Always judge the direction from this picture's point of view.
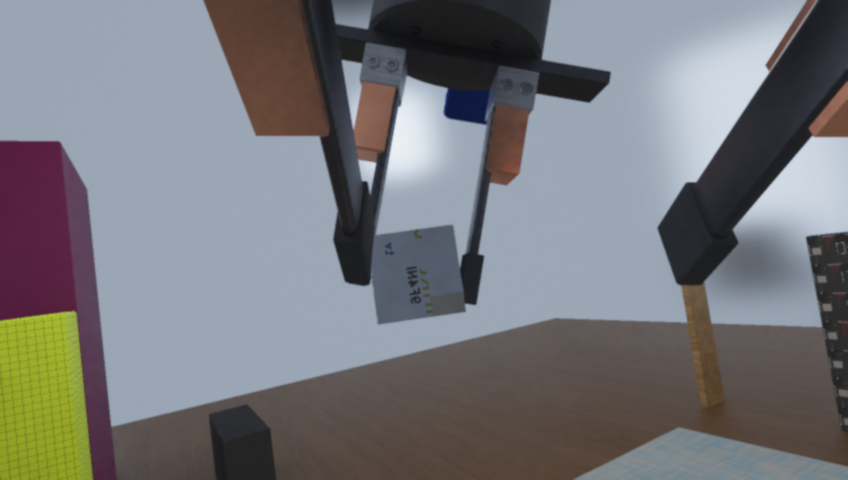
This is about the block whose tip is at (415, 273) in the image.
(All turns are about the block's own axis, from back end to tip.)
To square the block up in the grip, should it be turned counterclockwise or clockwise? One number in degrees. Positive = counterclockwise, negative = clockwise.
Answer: -18
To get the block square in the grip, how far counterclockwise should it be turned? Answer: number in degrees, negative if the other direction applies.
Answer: -18
